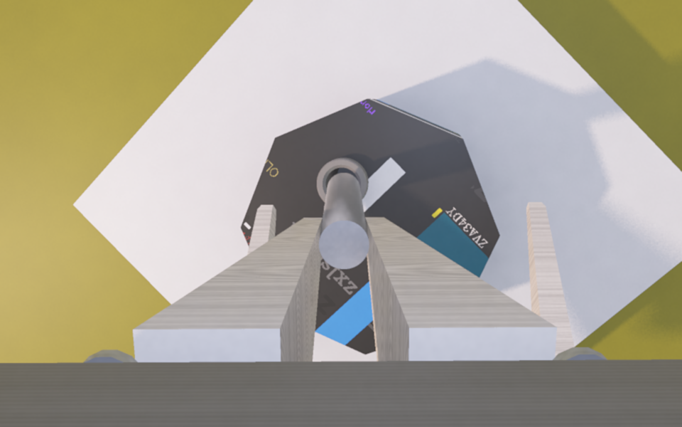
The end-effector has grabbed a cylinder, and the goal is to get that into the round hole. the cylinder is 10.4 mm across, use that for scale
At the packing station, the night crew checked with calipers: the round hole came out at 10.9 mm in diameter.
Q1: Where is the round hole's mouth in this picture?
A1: [341, 184]
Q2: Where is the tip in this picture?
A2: [343, 189]
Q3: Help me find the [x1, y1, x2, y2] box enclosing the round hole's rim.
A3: [325, 167, 357, 200]
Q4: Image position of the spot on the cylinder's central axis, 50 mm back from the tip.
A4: [343, 224]
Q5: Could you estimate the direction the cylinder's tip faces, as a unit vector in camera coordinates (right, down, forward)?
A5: [0.00, -0.21, 0.98]
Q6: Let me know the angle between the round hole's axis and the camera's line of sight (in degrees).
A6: 11°
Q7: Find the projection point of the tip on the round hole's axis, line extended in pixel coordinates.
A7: [338, 186]
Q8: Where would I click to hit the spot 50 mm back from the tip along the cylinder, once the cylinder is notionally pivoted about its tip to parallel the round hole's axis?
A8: [313, 217]
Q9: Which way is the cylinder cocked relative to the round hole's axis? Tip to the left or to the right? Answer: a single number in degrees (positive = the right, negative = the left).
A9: -8
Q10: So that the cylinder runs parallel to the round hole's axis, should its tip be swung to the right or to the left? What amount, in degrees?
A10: Right, 8°
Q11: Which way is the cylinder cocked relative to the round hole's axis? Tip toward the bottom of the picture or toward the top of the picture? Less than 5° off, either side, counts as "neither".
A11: neither
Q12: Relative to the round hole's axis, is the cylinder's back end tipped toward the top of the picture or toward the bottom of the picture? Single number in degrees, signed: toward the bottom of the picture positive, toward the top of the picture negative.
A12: 2
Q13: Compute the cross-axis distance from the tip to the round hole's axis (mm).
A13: 2 mm
